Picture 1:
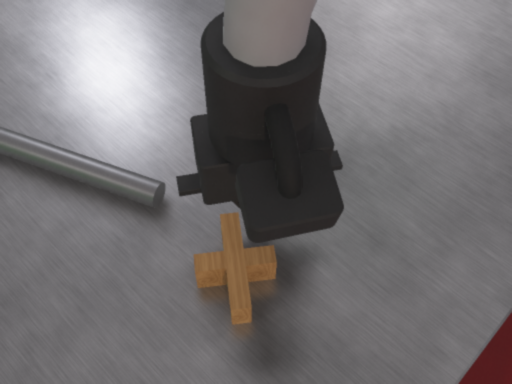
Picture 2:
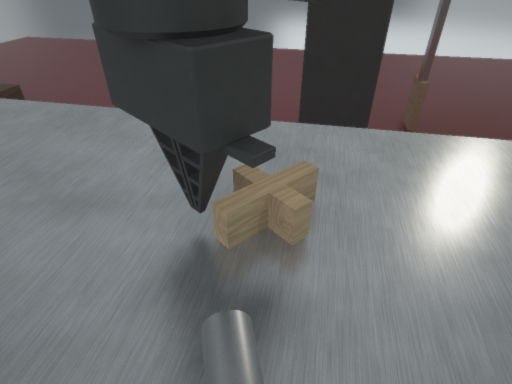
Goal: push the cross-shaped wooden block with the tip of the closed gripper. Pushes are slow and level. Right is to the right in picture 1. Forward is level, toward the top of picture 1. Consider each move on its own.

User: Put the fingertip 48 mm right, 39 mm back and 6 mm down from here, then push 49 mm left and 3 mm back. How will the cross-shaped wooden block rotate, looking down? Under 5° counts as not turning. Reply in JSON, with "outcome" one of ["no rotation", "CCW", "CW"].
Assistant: {"outcome": "no rotation"}

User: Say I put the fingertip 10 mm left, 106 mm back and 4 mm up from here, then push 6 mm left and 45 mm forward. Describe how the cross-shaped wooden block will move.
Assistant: It slides along with almost no turn.

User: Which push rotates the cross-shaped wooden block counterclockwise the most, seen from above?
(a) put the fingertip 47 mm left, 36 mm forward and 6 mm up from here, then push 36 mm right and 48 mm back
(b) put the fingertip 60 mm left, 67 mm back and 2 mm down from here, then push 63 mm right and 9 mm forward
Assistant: (b)

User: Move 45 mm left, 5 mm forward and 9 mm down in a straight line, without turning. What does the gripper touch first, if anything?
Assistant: The cross-shaped wooden block

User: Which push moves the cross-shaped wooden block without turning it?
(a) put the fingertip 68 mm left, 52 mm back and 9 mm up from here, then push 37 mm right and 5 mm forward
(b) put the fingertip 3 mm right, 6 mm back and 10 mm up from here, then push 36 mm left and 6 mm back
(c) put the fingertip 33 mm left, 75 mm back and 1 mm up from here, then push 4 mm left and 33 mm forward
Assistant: (a)
